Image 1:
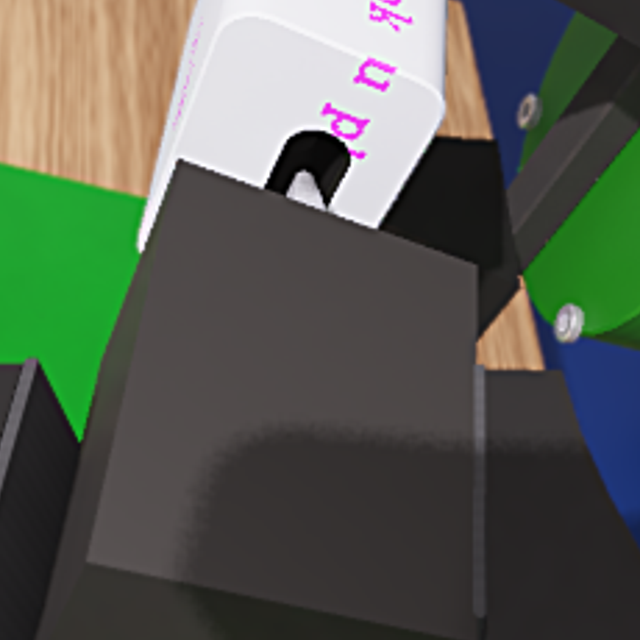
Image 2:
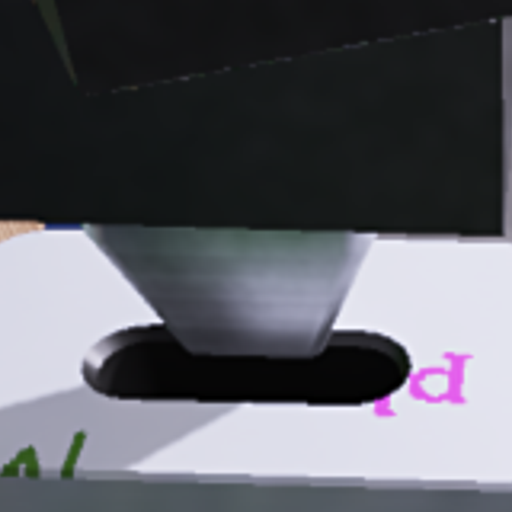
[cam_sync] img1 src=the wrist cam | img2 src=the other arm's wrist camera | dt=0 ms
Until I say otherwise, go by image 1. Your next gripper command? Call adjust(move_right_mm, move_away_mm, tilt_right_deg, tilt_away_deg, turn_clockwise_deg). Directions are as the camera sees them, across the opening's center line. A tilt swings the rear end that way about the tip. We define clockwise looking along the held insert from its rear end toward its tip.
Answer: adjust(0.2, 0.6, 0, 0, 0)

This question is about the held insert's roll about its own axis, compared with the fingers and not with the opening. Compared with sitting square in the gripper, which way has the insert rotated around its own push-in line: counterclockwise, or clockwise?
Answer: It has rotated clockwise, by 26 degrees.

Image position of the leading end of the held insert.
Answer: (294, 197)

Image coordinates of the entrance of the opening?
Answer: (297, 195)

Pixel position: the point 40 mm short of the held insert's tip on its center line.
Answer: (246, 556)

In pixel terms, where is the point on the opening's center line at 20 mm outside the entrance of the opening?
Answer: (276, 351)

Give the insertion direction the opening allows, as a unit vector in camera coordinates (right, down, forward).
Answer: [0.00, -0.83, 0.56]

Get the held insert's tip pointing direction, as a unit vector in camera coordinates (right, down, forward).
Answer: [0.00, -0.83, 0.56]

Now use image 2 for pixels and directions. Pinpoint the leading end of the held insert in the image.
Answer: (254, 345)

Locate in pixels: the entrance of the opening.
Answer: (247, 363)

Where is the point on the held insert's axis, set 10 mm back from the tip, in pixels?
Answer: (220, 171)

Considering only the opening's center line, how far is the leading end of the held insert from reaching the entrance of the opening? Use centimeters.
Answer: 0.10 cm

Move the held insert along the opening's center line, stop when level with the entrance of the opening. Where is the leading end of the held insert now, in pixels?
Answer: (257, 360)

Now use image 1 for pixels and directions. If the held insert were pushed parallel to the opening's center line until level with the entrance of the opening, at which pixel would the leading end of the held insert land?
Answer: (295, 190)
